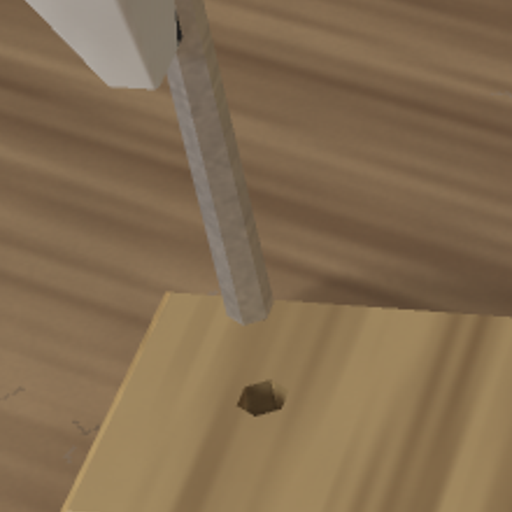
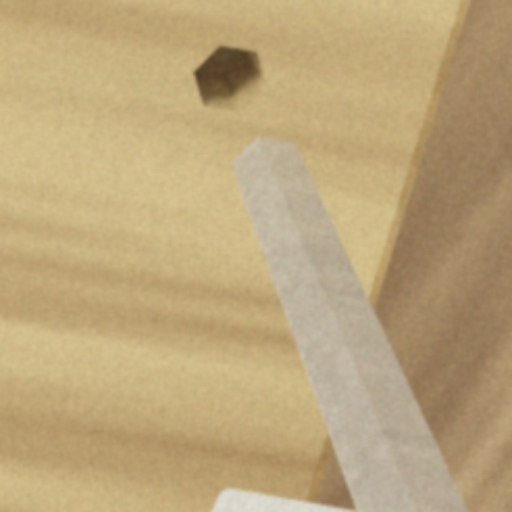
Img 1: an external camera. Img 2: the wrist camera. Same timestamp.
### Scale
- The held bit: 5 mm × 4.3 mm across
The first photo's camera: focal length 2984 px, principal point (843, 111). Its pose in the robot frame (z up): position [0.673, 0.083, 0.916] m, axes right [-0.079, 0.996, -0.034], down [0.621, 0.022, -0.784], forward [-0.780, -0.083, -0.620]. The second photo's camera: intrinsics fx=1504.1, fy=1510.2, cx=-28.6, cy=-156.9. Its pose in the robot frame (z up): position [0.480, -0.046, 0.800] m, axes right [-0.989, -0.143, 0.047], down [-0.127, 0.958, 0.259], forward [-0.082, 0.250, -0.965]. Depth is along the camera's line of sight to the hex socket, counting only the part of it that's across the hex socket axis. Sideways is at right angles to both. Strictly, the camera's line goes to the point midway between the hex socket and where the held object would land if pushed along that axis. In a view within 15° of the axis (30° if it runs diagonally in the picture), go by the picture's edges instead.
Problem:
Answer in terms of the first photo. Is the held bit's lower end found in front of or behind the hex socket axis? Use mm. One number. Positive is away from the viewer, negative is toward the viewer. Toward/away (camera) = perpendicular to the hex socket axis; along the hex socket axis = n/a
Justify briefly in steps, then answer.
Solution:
The first photo: leading end at (250, 310), hex socket at (263, 398)
The second photo: leading end at (267, 167), hex socket at (230, 79)
Let g be the gap along the axis, d the offset away from the first photo's camera, and s the offset to the right in the first photo
s ≈ 0.6 mm
In the first photo it looks 9.1 mm out along the axis: 0.74 g + 0.67 d = 9.1
In the second photo it looks -0.5 mm across the axis (right is positive): 0.97 d - 0.25 s = -0.5
Solving: g = 12.6 mm, d = -0.4 mm
Final answer: -0.4

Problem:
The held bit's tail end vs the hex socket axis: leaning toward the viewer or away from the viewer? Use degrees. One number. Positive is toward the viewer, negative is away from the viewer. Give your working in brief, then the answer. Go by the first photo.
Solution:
If it were straight, the held bit would be seen about 49° from end-on
It's seen about 47° from end-on
Its tail end leans 49 - 47 = 2° toward the viewer, so its leading end points away from the viewer
Final answer: 2

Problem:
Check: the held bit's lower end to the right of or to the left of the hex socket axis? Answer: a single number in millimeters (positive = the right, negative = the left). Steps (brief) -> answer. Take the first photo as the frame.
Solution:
Leading end at (250, 310), hex socket at (263, 398)
Gap along the axis ≈ 12.6 mm
Pushed straight in, it lands at (269, 398)
Its miss has a component of 6.2 px to the right
Scale that way ≈ 9.6 px/mm
Offset = 6.2 / 9.6 = 0.6 mm
Final answer: 0.6
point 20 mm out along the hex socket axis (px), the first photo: (232, 256)
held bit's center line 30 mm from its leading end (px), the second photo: (389, 460)
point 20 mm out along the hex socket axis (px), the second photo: (299, 213)
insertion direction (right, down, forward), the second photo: [-0.05, -0.26, 0.96]
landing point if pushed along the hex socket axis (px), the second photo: (227, 87)
